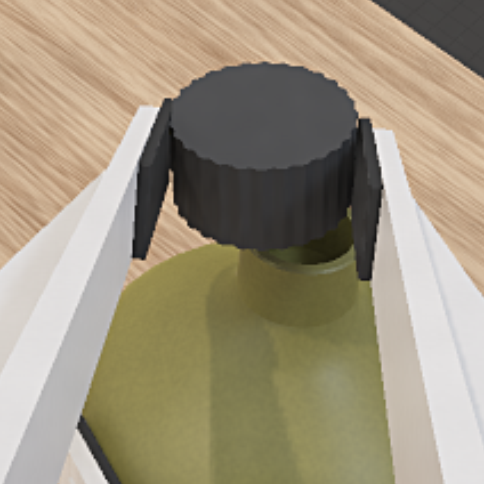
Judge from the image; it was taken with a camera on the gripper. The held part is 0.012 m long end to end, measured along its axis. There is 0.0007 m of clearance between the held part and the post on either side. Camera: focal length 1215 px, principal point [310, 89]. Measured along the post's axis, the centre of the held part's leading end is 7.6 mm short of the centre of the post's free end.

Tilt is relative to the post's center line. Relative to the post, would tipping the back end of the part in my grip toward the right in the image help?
Yes
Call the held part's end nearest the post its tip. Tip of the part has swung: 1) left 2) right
2
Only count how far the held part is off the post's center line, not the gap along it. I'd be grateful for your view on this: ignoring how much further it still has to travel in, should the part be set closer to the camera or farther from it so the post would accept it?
farther
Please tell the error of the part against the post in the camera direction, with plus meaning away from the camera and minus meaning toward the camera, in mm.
-2.5 mm
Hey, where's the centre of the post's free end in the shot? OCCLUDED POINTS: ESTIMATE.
[304, 229]
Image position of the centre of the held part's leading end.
[263, 190]
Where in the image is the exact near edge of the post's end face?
[300, 272]
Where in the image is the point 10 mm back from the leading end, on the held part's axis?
[263, 125]
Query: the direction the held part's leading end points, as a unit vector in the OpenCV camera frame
[-0.02, 0.83, 0.55]
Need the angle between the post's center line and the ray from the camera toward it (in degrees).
50°
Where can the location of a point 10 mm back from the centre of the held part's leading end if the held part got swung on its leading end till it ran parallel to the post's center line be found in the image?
[270, 125]
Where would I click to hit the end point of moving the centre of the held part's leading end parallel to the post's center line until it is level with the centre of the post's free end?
[259, 236]
